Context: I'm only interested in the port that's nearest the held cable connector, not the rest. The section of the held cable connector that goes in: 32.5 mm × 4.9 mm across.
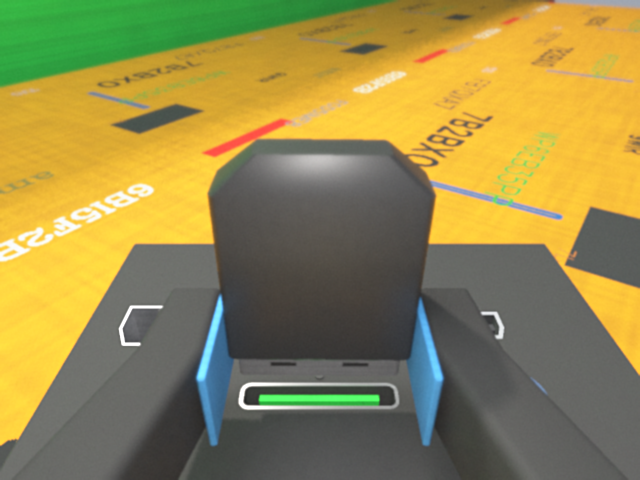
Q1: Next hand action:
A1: It's lined up and straight, so push it straight in.
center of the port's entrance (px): (319, 395)
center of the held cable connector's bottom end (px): (319, 367)
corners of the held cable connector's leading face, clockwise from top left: (242, 357), (395, 358), (399, 376), (239, 375)
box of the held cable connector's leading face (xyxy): [239, 357, 399, 376]
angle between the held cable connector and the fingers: 90°
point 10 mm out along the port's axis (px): (319, 363)
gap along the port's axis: 9 mm
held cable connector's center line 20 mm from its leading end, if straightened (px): (319, 291)
